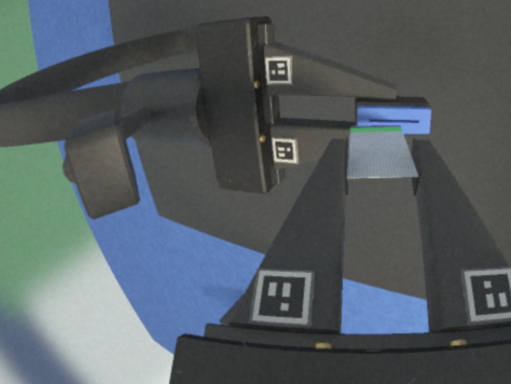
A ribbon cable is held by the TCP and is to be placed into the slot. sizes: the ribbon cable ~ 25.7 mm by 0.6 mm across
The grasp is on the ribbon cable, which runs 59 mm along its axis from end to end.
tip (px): x=375, y=125
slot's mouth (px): x=394, y=121
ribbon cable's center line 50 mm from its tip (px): x=381, y=166
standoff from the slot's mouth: 3.8 mm
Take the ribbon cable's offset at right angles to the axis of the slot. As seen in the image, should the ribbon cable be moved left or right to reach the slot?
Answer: Right
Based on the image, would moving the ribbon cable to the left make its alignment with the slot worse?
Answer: Yes
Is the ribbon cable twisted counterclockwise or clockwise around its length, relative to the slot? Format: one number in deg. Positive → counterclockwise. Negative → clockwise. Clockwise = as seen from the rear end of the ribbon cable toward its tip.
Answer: 2
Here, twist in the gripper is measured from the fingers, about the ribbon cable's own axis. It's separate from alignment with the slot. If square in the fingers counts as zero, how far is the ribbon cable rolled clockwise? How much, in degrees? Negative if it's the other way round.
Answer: -2
